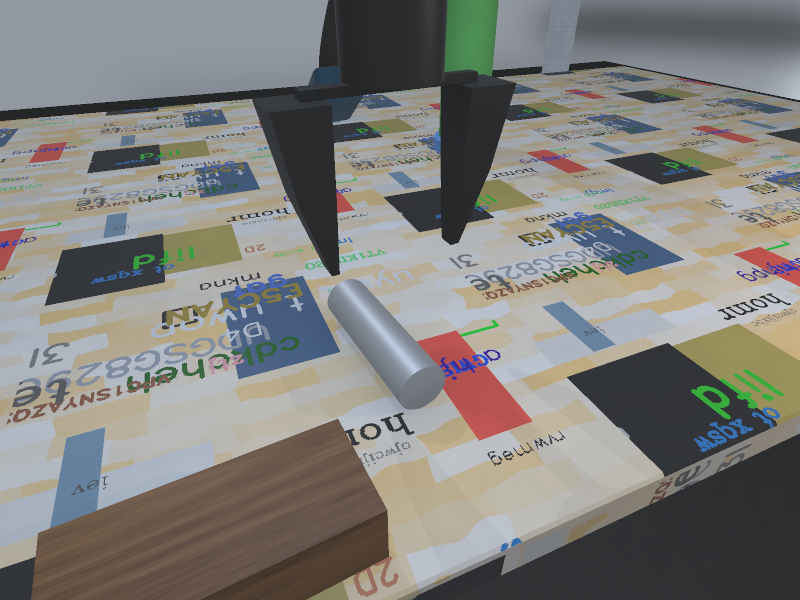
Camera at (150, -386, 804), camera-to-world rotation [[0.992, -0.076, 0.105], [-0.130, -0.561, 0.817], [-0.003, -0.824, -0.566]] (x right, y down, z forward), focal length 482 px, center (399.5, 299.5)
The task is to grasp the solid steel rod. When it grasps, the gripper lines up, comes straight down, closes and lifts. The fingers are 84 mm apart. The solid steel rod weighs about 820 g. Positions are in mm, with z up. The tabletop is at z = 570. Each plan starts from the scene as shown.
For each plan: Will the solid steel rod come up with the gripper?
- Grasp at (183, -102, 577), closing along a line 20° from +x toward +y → Yes.
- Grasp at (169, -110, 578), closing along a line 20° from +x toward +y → Yes.
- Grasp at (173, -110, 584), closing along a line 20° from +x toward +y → Yes.
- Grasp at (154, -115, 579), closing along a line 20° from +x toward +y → Yes.
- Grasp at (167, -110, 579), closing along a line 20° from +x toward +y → Yes.
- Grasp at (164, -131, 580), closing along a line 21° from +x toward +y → Yes.
